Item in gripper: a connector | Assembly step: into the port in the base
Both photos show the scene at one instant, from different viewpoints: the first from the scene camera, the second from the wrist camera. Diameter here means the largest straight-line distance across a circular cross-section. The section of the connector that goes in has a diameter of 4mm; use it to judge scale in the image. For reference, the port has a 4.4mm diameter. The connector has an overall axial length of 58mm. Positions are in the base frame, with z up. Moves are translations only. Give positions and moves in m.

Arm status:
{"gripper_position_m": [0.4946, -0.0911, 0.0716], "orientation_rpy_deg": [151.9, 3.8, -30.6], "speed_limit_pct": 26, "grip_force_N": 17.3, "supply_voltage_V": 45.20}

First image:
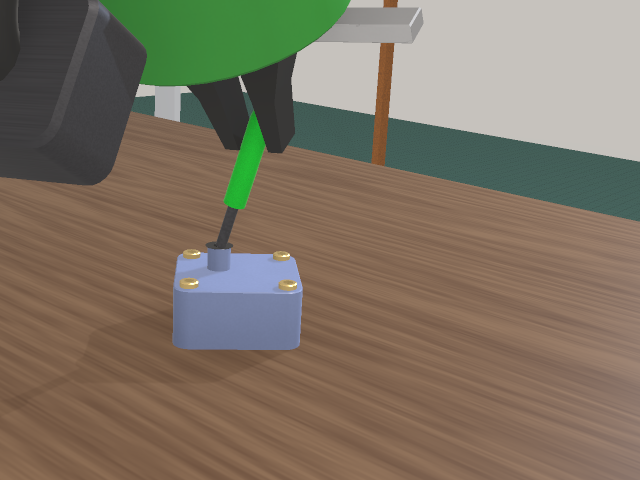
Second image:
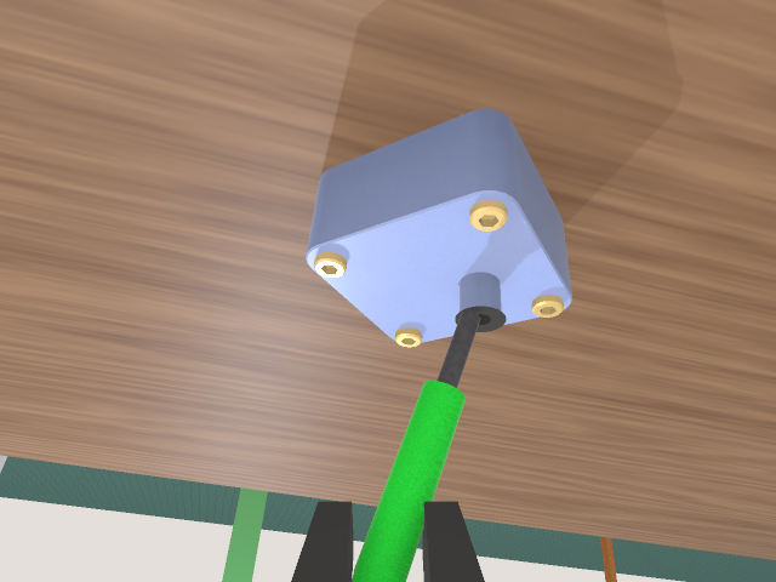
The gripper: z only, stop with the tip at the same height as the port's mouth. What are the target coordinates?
[0.4946, -0.0911, 0.0710]
